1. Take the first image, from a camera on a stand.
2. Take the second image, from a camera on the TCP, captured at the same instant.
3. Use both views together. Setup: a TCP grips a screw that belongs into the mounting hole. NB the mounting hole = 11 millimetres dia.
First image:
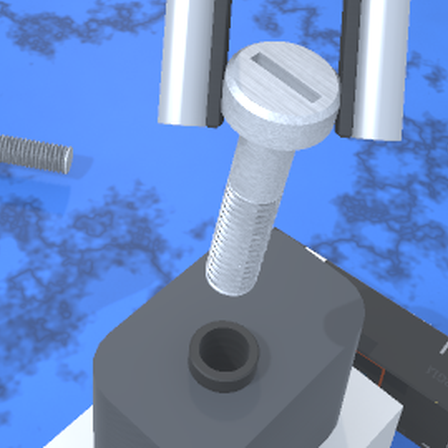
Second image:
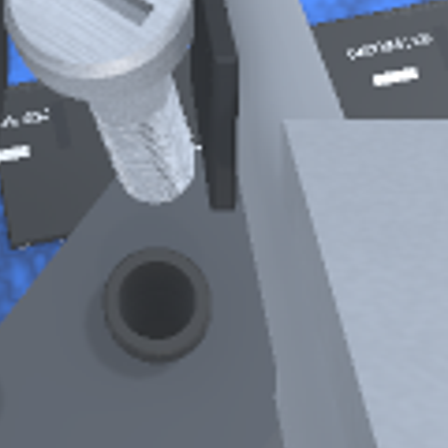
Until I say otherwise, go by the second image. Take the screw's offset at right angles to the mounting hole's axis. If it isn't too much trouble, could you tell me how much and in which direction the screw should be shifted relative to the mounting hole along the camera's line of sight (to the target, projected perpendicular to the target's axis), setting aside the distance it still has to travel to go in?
6.8 mm toward the camera
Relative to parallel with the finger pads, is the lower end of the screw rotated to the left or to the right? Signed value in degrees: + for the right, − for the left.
8
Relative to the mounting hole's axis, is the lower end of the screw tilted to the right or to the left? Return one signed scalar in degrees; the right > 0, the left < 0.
5
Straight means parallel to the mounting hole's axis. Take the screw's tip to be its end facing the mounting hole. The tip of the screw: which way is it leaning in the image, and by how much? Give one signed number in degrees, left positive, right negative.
-5°
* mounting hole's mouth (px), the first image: [224, 349]
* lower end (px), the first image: [230, 275]
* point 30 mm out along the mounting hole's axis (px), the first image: [235, 261]
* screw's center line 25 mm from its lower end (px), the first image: [254, 188]
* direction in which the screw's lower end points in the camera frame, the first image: [-0.15, 0.74, 0.65]
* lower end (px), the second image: [156, 166]
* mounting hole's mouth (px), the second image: [156, 299]
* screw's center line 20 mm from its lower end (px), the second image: [135, 105]
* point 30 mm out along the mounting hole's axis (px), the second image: [151, 231]
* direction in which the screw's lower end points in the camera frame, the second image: [0.16, 0.50, 0.85]
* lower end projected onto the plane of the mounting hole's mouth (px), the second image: [161, 251]
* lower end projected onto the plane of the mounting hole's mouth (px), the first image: [218, 377]
